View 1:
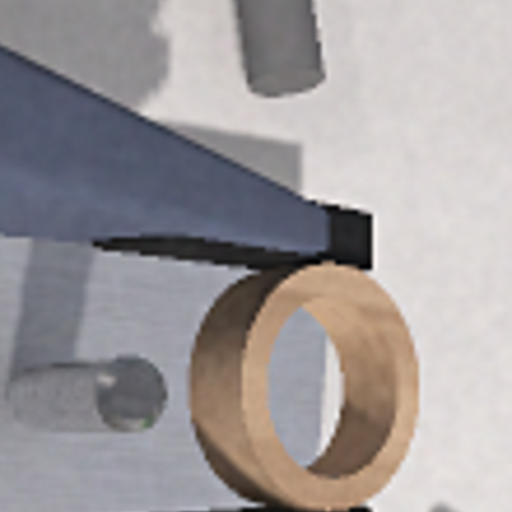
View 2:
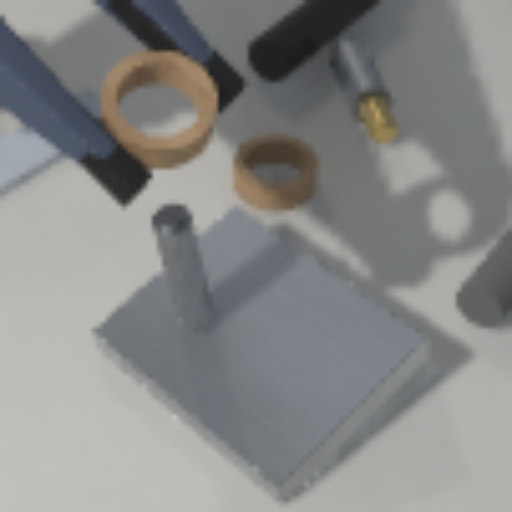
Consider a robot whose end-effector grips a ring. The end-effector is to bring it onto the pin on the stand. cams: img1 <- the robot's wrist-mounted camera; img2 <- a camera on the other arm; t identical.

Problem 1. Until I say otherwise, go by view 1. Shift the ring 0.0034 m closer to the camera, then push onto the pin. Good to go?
Not yet. Tilt the ring's back end 17° closer to the camera, pivoting on its leading end. Then make that move, and slide it straight on.
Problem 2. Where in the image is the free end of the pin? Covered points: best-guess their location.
(135, 394)
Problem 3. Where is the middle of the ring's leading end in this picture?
(279, 388)
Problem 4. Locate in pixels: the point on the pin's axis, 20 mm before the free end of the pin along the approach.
(196, 392)
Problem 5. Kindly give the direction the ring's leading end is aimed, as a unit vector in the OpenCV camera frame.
[-0.76, 0.00, 0.64]
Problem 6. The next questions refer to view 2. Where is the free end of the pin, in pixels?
(170, 214)
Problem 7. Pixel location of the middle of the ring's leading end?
(157, 120)
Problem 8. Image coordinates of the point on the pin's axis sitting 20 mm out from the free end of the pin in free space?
(156, 158)
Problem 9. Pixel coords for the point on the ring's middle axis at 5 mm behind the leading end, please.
(158, 107)
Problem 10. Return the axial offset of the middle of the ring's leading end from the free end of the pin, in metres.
0.0344 m
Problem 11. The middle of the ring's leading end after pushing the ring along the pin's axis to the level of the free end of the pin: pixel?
(182, 220)
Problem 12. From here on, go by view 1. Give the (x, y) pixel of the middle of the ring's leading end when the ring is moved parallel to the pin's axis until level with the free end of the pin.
(161, 393)
